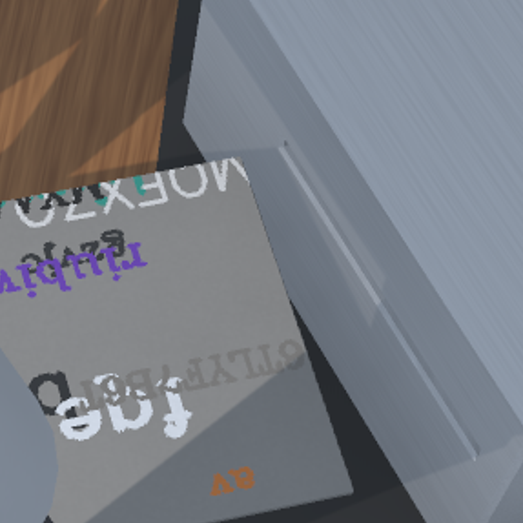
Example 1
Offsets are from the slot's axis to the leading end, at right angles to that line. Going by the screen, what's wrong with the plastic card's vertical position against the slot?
It's high

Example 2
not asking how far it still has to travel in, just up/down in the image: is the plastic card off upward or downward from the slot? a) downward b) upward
b

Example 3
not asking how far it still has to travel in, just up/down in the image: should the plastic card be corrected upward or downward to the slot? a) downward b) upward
a

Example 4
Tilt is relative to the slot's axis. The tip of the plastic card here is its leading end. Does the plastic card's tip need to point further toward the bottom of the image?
No

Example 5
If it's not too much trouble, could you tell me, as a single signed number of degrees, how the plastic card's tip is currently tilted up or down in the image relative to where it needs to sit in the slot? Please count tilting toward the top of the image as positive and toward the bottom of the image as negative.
-11°

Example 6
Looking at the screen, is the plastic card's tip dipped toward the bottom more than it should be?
Yes

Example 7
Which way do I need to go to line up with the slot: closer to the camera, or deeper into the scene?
Deeper into the scene.

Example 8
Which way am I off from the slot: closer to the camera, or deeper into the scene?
Closer to the camera.

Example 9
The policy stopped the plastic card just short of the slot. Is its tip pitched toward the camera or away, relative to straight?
Its tip is pitched toward the camera.
